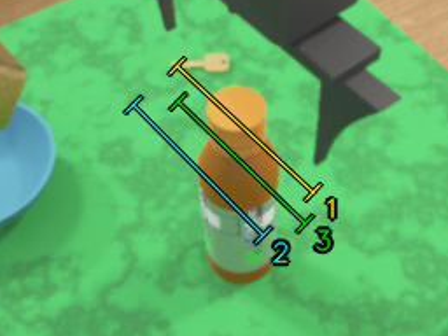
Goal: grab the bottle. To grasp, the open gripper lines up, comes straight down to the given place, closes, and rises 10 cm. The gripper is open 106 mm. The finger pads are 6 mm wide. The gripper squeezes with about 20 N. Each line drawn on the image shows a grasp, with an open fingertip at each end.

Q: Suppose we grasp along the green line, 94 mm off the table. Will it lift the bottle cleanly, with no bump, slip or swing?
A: Yes.
